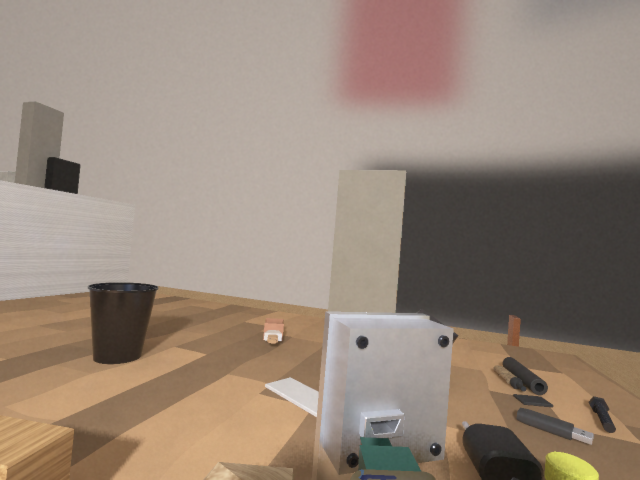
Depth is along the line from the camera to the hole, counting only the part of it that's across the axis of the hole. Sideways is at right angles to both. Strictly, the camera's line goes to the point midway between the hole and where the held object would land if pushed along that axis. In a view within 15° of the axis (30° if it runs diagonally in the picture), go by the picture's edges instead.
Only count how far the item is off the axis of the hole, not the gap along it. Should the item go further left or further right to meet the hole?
right
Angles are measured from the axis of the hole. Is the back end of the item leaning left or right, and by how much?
Left, 10.7°
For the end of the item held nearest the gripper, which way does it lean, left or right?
left
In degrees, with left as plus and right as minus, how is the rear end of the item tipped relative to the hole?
+10.7°
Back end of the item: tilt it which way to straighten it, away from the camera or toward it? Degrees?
Away from the camera, 13.4°
